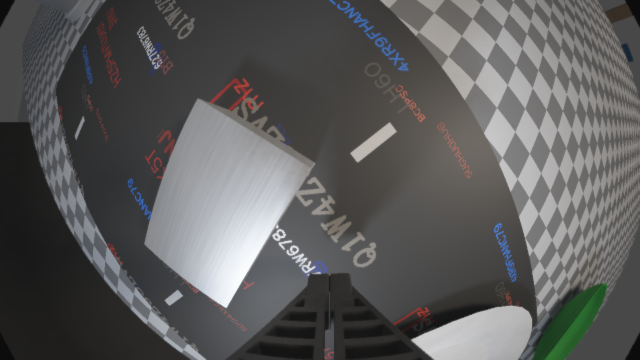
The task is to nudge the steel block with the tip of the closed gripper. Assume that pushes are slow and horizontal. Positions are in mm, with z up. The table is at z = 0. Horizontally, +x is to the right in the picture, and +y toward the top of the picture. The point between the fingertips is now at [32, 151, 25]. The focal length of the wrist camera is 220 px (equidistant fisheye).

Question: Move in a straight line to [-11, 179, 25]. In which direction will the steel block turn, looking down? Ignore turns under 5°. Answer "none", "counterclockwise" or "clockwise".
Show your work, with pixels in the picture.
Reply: The push goes from [329, 283] to [240, 228].
In the picture, it goes mostly left.
The center of mass is at [221, 206]. Projected to the push's height, it's at [213, 210].
The push's line passes through the center of mass.
Pushing left, through the center of mass, slides it with almost no turn.
Answer: none

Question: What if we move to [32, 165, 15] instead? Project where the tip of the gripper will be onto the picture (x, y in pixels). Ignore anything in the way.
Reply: [329, 250]

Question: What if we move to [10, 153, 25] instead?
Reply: [286, 279]

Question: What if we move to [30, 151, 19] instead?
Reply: [325, 276]

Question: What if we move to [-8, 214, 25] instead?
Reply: [241, 154]

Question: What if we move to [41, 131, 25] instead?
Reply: [346, 312]

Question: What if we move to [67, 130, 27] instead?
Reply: [393, 313]

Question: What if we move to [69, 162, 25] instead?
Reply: [404, 262]
